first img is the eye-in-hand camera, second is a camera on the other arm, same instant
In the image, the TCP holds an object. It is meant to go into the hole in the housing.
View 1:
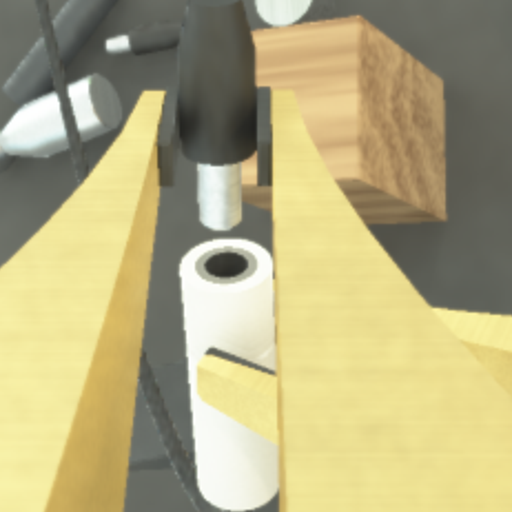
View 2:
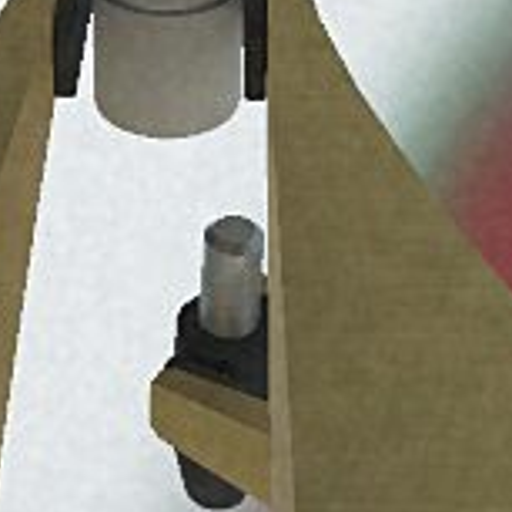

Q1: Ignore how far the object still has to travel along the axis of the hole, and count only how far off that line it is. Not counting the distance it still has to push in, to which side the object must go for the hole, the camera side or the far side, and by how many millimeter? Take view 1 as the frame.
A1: To the far side, 7.0 mm.
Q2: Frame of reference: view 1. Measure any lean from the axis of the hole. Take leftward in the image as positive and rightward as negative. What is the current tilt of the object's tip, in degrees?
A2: 1.8°
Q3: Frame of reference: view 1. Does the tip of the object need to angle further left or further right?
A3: Further right
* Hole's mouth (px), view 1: (226, 265)
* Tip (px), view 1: (220, 222)
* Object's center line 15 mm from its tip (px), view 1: (218, 118)
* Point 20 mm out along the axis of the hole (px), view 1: (218, 139)
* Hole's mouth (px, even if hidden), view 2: (167, 96)
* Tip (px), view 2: (235, 228)
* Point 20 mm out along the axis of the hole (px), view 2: (166, 275)
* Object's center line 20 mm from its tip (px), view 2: (222, 399)
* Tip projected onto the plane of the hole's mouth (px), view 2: (238, 119)
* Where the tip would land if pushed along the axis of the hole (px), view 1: (225, 296)
